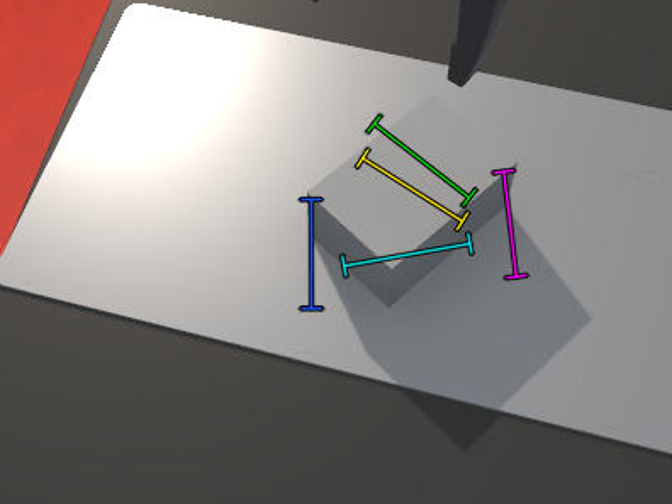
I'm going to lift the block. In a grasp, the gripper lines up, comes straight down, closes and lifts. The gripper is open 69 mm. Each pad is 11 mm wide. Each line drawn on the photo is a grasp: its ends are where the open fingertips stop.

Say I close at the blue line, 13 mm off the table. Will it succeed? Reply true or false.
false
